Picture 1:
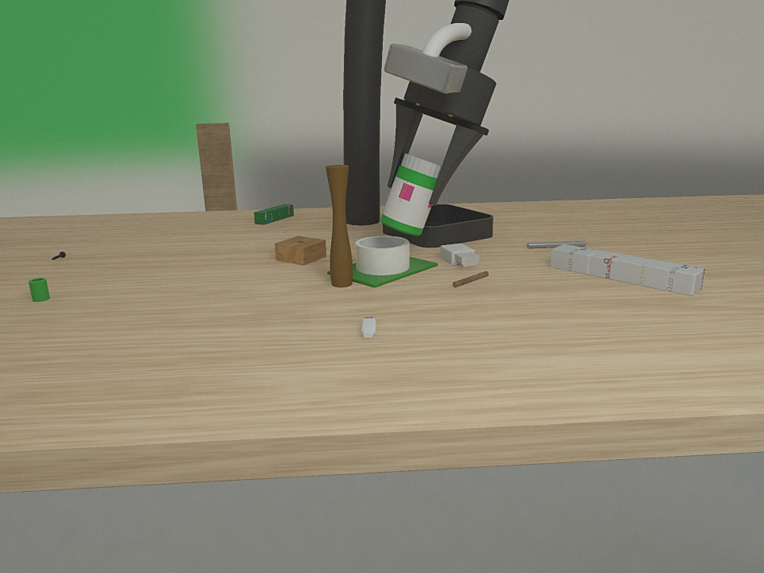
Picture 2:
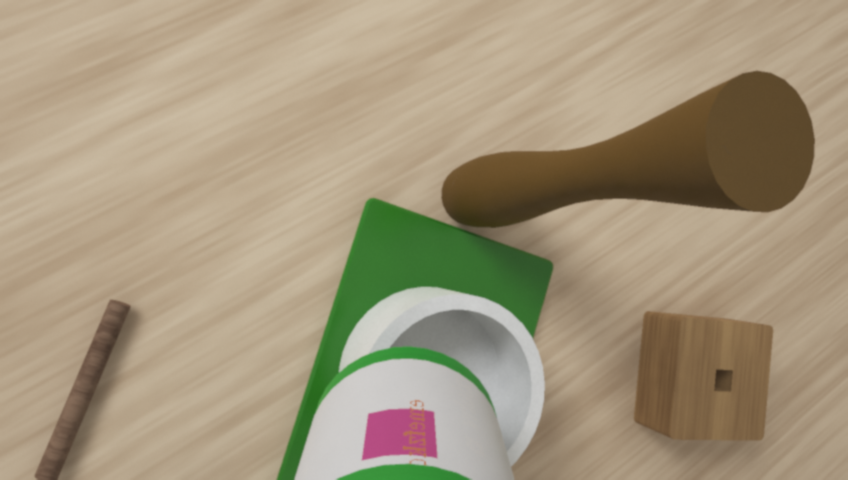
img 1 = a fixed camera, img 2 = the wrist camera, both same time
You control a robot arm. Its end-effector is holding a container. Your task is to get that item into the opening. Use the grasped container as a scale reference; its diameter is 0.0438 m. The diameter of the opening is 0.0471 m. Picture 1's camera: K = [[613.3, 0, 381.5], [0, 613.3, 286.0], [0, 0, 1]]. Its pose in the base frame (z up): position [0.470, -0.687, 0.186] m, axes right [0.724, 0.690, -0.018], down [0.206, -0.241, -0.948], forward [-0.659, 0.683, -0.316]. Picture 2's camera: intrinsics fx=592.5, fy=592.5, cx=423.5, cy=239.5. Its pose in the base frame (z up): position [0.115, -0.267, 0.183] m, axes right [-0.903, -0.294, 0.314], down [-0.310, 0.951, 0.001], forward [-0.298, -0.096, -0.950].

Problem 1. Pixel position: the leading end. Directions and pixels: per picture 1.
(400, 228)
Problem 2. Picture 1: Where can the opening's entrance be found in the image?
(382, 242)
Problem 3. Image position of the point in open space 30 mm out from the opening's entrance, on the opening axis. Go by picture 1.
(381, 213)
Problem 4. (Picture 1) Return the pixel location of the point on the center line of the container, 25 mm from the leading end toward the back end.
(408, 205)
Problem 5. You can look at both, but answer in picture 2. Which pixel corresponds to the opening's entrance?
(455, 394)
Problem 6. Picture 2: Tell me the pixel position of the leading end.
(405, 427)
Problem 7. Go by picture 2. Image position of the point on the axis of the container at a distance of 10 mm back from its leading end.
(405, 451)
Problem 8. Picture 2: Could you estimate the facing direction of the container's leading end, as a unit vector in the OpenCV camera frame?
[-0.02, -0.22, 0.98]
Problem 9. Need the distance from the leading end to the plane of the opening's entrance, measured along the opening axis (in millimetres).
15.3
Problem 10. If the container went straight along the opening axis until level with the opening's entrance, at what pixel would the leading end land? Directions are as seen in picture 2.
(389, 410)
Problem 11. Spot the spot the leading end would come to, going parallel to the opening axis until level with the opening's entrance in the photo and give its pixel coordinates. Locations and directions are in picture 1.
(400, 243)
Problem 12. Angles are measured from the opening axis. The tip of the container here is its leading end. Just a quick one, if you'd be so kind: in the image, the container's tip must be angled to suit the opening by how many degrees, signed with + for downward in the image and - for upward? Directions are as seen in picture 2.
+13°
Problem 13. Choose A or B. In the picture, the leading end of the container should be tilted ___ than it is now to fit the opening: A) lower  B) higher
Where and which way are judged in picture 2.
A
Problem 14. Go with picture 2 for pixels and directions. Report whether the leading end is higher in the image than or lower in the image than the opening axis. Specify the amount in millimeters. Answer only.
2.7 mm lower
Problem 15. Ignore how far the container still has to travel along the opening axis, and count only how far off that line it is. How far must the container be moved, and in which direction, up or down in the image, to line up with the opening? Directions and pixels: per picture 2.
2.7 mm up
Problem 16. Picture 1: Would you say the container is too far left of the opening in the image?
No
